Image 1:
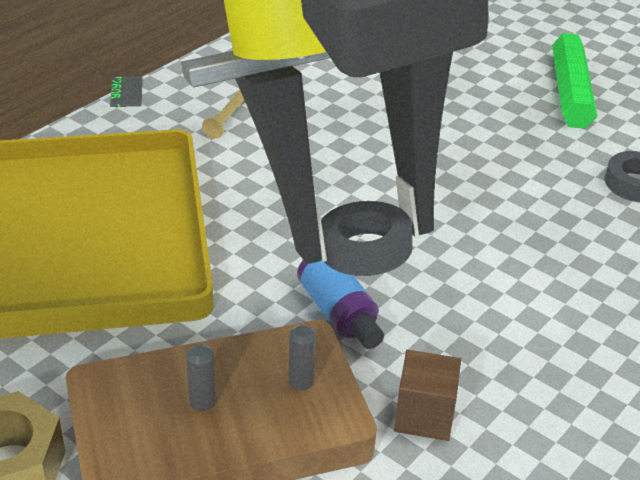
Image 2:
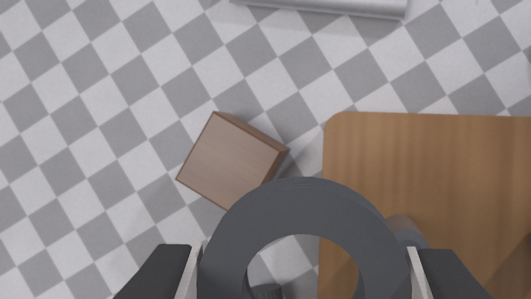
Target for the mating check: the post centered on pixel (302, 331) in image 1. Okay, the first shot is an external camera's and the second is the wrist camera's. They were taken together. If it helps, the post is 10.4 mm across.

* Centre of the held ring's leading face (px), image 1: [366, 248]
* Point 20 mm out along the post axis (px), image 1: [304, 292]
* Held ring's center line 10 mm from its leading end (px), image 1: [364, 226]
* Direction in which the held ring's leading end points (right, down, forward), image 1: [0.08, 0.82, 0.56]
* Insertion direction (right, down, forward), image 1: [-0.04, 0.77, 0.63]
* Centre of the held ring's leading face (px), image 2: [302, 271]
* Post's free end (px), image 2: [408, 252]
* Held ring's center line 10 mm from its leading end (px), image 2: [302, 293]
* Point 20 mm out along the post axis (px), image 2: [418, 273]
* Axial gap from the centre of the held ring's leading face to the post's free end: 39.0 mm
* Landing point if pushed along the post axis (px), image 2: [315, 232]
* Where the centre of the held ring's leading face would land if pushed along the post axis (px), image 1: [359, 326]
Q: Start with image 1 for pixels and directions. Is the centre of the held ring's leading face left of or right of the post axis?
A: Right
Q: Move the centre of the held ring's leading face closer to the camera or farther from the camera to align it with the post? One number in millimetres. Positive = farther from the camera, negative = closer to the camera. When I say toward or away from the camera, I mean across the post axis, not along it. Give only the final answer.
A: -4.3
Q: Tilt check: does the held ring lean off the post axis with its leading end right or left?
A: Right
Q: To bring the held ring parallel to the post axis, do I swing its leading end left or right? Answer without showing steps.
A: Left
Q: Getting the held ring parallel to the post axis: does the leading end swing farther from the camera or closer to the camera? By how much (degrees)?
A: Farther, 4.5 degrees
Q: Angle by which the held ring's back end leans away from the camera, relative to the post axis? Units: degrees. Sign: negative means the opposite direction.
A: 4.5
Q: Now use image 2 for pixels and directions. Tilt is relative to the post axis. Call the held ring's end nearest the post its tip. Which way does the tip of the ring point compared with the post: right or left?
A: Left
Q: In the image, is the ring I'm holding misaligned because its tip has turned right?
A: No
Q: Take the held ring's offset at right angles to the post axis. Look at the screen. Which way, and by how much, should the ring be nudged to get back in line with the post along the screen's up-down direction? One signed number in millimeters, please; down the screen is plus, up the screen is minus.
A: +4.2 mm
